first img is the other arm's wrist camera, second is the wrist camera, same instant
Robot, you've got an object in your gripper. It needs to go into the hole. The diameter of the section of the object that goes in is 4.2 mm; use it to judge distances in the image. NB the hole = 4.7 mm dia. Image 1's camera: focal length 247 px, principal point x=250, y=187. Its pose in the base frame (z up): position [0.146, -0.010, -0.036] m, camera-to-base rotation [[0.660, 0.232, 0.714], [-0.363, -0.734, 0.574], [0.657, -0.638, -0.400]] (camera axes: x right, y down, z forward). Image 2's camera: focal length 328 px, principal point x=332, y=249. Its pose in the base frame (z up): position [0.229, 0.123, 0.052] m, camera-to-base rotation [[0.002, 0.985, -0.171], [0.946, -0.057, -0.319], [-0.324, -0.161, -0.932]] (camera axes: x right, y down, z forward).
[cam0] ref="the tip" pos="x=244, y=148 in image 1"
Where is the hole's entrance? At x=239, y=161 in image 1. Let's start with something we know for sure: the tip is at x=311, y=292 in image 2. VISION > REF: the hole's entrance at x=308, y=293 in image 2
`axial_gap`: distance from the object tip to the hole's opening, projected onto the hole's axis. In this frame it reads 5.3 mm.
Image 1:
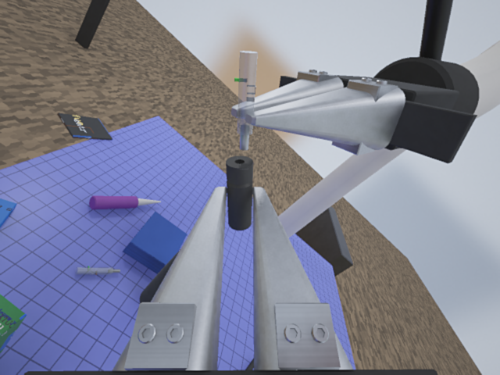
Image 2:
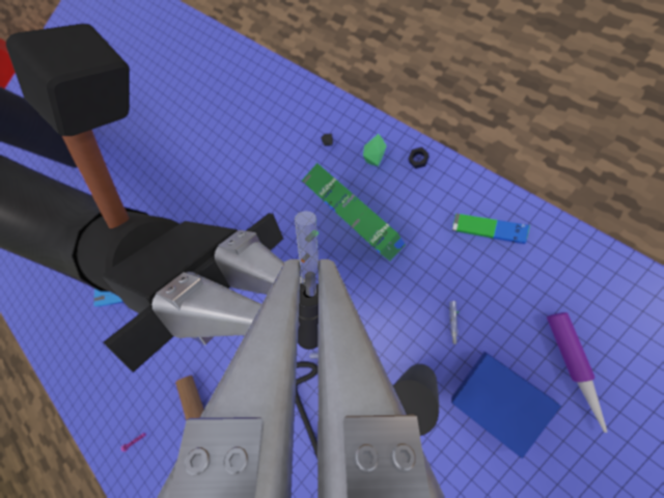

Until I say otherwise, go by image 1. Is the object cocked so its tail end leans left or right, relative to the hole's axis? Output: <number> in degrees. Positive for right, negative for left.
2.3

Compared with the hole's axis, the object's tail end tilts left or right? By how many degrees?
2.3° right

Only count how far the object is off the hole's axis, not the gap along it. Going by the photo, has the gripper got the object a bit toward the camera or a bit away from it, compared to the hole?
A bit away from the camera, 3 mm.

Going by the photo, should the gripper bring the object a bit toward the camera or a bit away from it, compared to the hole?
A bit toward the camera, 3 mm.
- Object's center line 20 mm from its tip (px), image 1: x=246, y=105
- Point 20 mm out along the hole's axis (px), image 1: x=239, y=119
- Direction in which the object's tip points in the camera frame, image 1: [-0.06, 0.83, 0.55]
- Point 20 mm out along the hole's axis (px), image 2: x=307, y=262
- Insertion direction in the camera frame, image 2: [-0.04, 0.70, 0.71]
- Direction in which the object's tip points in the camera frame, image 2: [0.00, 0.68, 0.73]
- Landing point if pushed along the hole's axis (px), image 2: x=311, y=299
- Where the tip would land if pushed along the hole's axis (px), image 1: x=243, y=158

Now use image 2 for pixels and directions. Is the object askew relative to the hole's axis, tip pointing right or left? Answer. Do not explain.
Right
